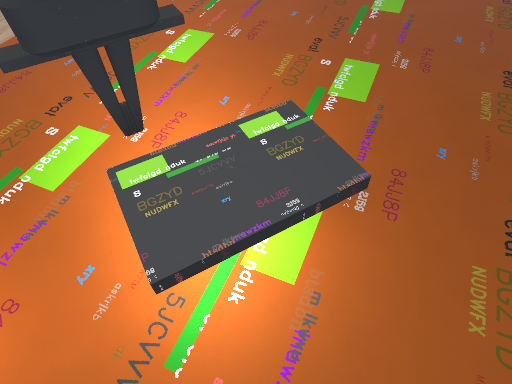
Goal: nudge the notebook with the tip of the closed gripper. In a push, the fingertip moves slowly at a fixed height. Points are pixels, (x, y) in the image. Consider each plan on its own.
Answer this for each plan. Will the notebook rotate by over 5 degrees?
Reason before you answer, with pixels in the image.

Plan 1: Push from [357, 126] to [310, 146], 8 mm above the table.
Center of mass: [236, 178]
Looking along the push, its line passes 1 mm left of the center of mass.
That leaves almost no lever to turn it.
Answer: No

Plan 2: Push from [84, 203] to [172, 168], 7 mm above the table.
Center of mass: [236, 178]
Looking along the push, its line passes 29 mm left of the center of mass.
Pushing on the left turns it clockwise.
Answer: Yes
